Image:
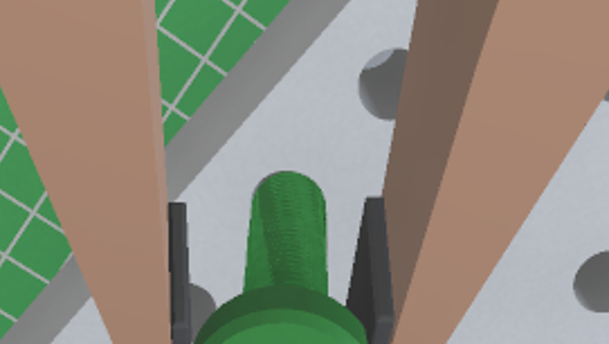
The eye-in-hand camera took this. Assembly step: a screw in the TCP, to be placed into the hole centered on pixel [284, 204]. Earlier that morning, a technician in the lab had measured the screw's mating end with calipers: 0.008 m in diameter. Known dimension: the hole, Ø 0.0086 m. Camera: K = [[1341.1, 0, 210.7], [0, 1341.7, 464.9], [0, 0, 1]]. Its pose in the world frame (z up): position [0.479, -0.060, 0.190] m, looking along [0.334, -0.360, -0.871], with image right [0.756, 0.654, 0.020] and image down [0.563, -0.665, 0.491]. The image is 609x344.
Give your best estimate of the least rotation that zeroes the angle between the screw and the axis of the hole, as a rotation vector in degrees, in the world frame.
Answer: [-4, 3, 0]
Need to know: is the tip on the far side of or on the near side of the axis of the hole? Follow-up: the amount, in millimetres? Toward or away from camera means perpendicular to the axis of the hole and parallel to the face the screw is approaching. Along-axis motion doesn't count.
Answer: 8.0 mm to the near side
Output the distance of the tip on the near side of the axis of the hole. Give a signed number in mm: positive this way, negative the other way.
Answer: 8.0
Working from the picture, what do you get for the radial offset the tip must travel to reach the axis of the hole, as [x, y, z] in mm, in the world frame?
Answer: [6.2, -5.1, 0.0]
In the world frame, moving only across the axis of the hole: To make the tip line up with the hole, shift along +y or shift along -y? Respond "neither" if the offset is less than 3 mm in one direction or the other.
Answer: -y
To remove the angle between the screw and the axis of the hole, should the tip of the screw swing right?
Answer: No
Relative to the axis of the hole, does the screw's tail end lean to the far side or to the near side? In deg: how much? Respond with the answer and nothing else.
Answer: 1° to the far side
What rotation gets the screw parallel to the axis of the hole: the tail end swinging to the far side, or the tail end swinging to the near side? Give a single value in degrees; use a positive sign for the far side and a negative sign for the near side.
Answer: -1
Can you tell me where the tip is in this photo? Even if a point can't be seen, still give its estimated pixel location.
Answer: (288, 206)
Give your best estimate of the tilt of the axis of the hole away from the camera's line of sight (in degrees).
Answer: 19
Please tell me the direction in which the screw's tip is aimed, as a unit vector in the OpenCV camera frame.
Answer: [0.06, -0.51, 0.86]
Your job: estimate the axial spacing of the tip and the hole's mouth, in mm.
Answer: 24.4
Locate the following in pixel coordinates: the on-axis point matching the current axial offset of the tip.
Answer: (299, 276)
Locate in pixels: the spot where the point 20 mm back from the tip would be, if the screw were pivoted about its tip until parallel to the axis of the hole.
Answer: (303, 275)
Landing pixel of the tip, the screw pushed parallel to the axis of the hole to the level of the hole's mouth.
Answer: (274, 141)
